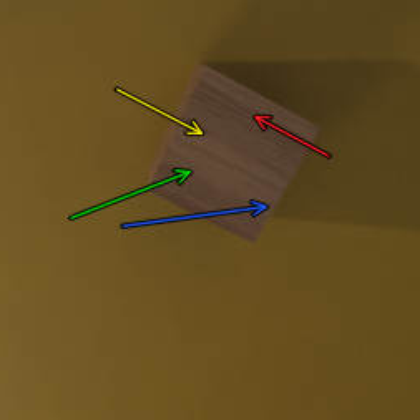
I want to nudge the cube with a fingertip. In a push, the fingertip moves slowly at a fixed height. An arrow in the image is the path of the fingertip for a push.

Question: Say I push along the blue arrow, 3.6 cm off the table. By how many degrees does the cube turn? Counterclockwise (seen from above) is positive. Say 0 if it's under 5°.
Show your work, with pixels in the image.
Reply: The push goes from [122, 226] to [265, 206].
In the image, it goes mostly right.
The center of mass is at [225, 150]. Projected to the push's height, it's at [227, 154].
The push's line passes below the center of mass.
Pushing right, below the center of mass, turns it counterclockwise.
Answer: 29
